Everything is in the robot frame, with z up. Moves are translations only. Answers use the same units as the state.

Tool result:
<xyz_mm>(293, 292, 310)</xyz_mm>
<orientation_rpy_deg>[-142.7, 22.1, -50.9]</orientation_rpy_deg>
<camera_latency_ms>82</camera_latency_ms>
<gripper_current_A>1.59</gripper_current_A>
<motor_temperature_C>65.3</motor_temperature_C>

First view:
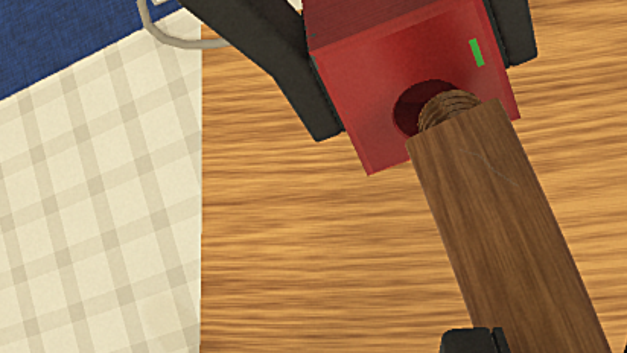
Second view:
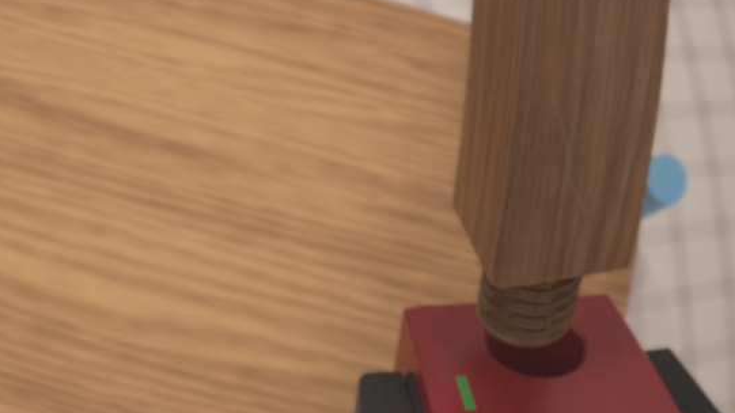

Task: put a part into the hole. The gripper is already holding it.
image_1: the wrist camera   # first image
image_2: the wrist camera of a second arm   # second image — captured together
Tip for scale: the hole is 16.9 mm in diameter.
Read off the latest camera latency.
82 ms
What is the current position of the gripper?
(293, 292, 310)
